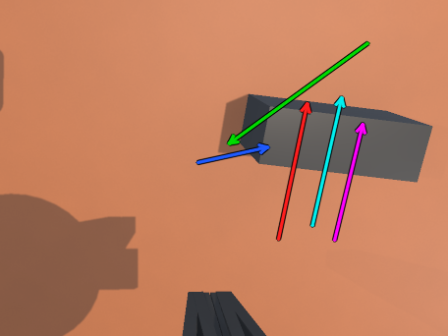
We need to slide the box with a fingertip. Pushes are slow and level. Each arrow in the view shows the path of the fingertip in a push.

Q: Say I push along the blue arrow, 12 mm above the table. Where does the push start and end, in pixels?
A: From [198, 162] to [267, 147]

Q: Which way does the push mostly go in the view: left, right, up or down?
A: right

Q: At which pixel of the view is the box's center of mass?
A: [327, 135]

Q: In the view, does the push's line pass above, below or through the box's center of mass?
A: Through it

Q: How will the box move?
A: It slides along with almost no turn.
